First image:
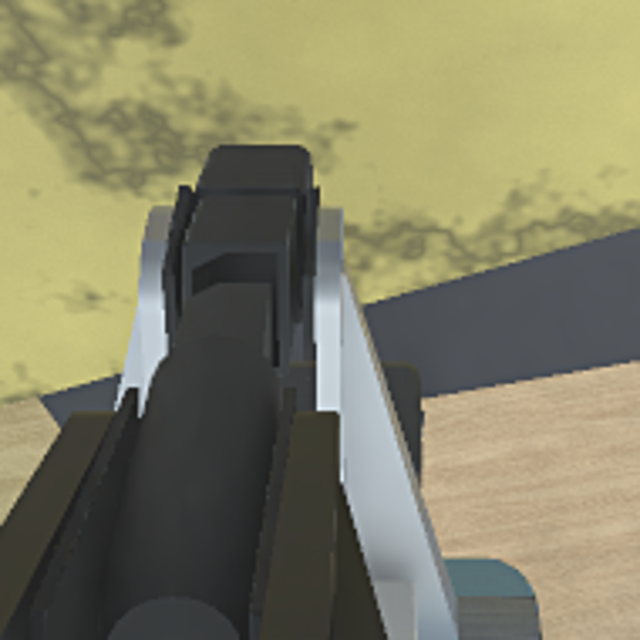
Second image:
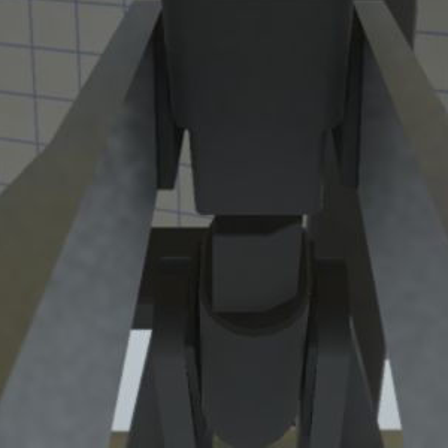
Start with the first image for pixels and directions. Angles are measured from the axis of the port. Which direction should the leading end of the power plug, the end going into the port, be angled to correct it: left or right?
right
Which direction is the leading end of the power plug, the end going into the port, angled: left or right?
left
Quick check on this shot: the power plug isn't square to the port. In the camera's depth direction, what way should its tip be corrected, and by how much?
Away from the camera, 4.7°
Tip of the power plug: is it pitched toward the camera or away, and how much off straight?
Toward, 4.7°
